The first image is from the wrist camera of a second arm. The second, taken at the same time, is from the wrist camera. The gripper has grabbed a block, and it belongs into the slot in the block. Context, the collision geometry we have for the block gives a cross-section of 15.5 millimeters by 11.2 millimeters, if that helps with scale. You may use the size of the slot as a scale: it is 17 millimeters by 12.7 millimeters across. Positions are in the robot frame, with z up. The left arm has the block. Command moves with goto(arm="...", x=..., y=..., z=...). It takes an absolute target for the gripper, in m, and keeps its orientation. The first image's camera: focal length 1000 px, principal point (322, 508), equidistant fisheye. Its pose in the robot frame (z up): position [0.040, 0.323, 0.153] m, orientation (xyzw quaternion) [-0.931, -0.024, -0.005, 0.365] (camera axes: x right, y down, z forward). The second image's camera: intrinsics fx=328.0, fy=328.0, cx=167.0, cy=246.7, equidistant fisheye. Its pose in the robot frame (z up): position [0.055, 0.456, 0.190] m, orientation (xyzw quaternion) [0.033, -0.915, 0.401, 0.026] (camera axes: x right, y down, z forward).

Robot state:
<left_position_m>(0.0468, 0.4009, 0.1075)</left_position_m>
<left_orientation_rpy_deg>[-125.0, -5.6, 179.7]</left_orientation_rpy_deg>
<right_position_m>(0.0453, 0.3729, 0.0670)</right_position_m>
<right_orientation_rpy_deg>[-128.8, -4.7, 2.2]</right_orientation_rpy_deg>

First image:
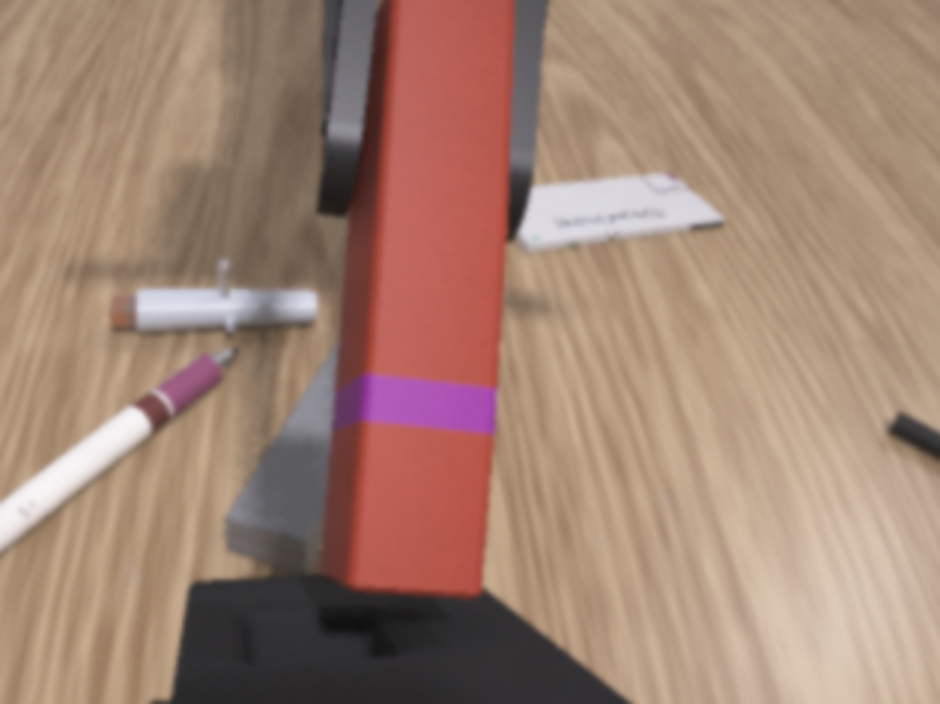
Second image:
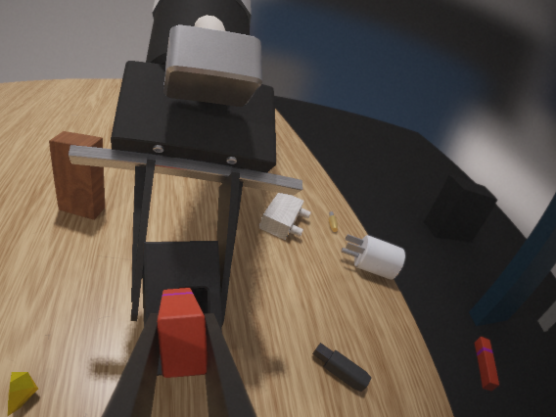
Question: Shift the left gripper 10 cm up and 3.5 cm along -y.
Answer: goto(arm="left", x=0.0468, y=0.3659, z=0.2075)
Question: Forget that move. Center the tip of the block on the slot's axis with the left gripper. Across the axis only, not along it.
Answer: goto(arm="left", x=0.0398, y=0.4006, z=0.1069)
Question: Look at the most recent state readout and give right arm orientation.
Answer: [-128.8, -4.7, 2.2]
